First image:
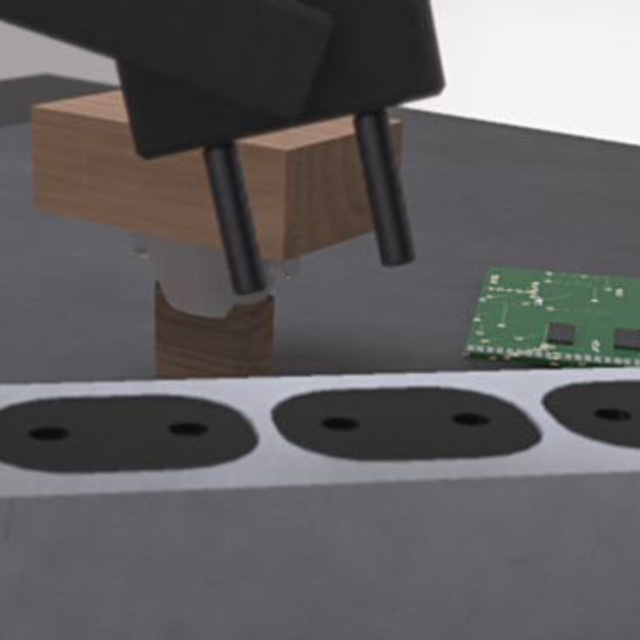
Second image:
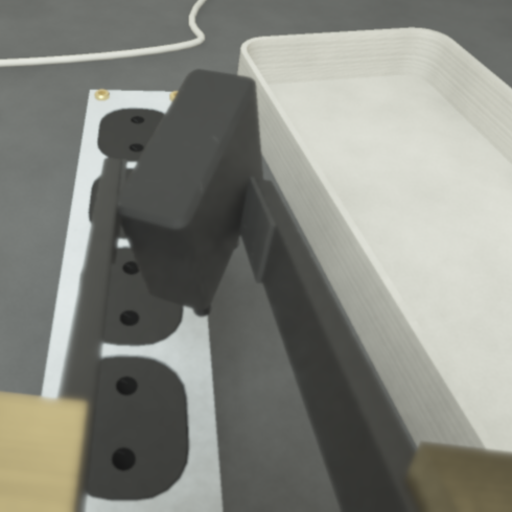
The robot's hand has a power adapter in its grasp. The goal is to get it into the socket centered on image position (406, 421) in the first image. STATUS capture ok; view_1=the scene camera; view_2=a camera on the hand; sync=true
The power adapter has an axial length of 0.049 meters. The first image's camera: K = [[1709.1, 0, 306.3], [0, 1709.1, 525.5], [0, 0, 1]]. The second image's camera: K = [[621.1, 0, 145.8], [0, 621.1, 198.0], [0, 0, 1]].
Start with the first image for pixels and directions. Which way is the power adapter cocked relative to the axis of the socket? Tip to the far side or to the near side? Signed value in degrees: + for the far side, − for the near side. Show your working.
If it were straight, the power adapter would be seen about 75° from end-on
It's seen about 85° from end-on
Its top leans 85 - 75 = 10° to the far side, so its tip points to the near side
Final answer: -10
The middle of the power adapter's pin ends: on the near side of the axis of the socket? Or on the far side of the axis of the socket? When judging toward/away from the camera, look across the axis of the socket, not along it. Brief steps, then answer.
The first image: tip at [324, 278], socket at [406, 421]
The second image: tip at [217, 275], socket at [130, 291]
Let g be the gap along the axis, d the offset away from the first image's camera, and s the offset to the right in the first image
s ≈ -11.7 mm
In the first image it looks 16.7 mm out along the axis: 0.94 g + 0.34 d + 0.01 s = 16.7
In the second image it looks 20.7 mm across the axis (right is positive): -0.96 d + 0.28 s = 20.7
Solving: g = 26.9 mm, d = -25.0 mm
Final answer: Near side
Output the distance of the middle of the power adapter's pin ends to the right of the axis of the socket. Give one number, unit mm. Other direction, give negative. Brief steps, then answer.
Tip at [324, 278], socket at [406, 421]
Gap along the axis ≈ 26.8 mm
Pushed straight in, it lands at [315, 482]
Its miss has a component of 87.1 px left
Scale that way ≈ 7.44 px/mm
Offset = 87.1 / 7.44 = 11.7 mm
Final answer: -11.7
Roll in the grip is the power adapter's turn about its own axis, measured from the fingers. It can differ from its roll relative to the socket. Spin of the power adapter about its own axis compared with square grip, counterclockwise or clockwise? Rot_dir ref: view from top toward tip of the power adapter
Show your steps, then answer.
Across its tip, its midline runs from [235, 295] to [416, 261]
Square in the fingers, that would run from [231, 299] to [416, 257]
So it's rolled about 21° clockwise
Final answer: Clockwise
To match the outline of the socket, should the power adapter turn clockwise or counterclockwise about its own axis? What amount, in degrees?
Counterclockwise, 26°
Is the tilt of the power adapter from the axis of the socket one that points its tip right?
Yes
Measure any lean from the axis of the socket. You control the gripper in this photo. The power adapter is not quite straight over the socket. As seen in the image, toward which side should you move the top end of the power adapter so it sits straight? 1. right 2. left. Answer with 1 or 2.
1
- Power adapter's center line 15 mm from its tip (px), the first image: [298, 155]
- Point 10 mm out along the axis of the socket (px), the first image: [410, 353]
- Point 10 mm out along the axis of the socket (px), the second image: [130, 268]
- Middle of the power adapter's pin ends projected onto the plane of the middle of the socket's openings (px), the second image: [207, 344]
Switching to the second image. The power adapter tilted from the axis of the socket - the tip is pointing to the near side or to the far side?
Far side
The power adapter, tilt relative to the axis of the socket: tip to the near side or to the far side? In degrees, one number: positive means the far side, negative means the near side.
13
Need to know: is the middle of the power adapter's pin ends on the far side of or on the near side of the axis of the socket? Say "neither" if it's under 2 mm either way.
Near side
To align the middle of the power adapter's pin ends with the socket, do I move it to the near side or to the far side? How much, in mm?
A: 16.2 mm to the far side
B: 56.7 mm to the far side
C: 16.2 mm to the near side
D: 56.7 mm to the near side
A
